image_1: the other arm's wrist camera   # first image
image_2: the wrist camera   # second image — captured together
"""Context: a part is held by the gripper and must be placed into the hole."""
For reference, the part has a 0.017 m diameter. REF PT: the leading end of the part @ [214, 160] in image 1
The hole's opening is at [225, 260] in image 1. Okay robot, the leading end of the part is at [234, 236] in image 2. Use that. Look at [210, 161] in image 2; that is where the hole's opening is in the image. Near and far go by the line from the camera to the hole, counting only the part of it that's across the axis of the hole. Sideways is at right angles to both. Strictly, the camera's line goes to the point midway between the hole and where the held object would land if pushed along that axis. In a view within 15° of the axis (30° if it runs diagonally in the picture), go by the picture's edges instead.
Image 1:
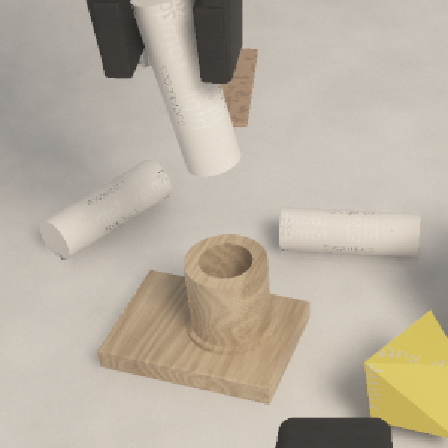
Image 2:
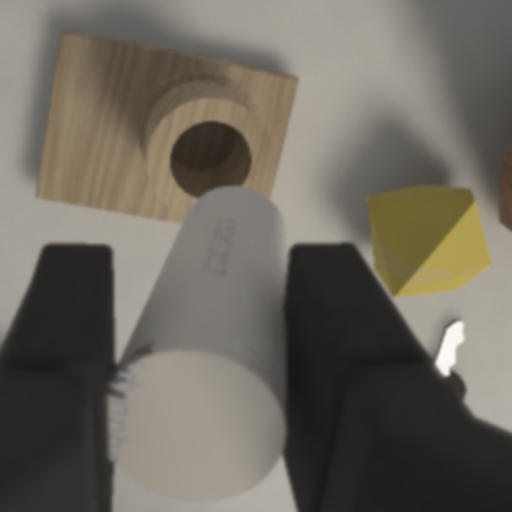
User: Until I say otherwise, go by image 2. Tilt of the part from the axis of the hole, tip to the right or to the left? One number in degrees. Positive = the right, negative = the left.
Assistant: 10

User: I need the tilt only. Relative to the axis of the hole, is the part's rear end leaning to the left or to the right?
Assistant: Left

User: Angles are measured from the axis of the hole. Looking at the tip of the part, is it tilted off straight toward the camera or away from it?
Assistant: Away

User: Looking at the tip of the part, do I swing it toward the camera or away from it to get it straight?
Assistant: Toward

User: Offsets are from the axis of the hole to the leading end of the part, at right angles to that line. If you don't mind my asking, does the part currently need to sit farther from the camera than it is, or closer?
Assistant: closer

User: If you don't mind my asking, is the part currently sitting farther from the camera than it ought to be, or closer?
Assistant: farther
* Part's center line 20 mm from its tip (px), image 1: [195, 102]
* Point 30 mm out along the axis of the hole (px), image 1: [218, 186]
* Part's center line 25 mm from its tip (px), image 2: [220, 301]
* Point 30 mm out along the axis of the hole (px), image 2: [227, 205]
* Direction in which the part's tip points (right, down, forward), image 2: [0.20, -0.29, 0.94]
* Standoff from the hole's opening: 40.7 mm
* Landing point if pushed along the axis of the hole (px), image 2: [210, 169]
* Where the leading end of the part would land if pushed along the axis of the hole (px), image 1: [224, 264]
